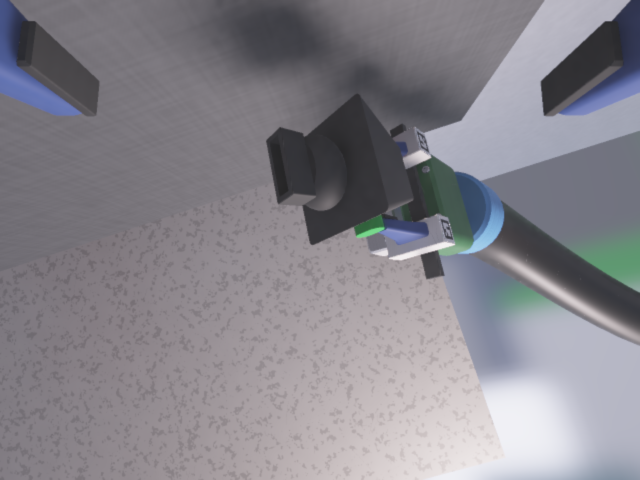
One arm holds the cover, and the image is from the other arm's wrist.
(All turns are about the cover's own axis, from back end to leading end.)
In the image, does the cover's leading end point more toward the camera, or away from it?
Toward
